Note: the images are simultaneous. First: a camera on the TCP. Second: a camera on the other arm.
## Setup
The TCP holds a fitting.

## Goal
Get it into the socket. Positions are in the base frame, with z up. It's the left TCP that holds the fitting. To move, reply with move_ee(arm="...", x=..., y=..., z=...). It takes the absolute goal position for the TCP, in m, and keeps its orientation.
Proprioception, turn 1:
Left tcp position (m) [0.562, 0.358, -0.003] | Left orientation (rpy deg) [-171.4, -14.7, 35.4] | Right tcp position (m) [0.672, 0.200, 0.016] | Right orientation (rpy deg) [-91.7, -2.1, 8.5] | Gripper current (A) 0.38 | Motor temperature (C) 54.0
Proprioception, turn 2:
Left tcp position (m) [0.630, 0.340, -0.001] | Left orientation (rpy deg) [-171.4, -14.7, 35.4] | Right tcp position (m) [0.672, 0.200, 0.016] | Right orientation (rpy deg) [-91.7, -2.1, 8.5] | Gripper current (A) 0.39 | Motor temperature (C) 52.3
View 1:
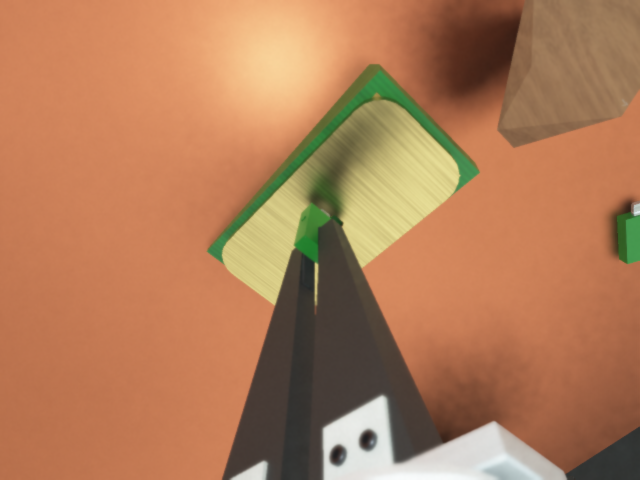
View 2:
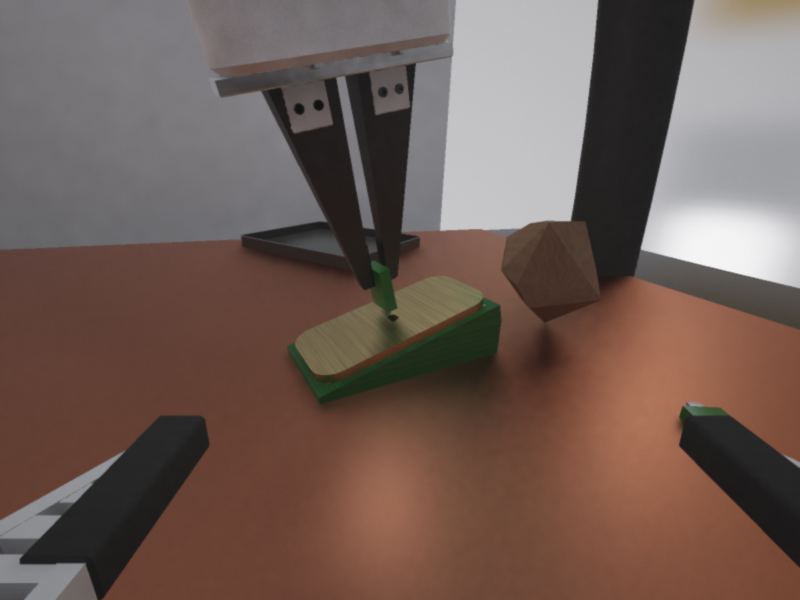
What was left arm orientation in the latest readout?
[-171.4, -14.7, 35.4]
